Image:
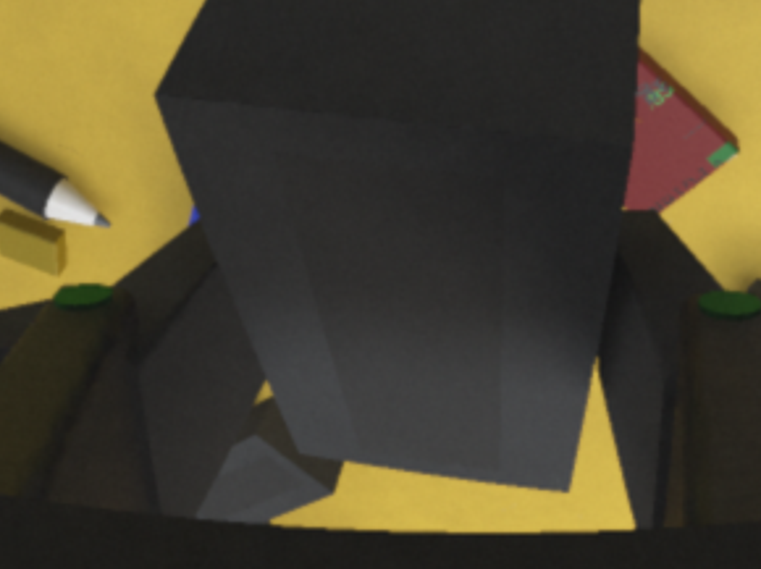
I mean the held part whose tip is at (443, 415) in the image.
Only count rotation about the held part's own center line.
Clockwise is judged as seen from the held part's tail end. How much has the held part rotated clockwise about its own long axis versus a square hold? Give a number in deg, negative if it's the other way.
8
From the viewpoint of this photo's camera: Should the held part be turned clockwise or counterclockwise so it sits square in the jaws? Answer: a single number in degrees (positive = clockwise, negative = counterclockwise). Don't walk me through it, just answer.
-8
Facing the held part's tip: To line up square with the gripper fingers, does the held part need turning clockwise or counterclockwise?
clockwise
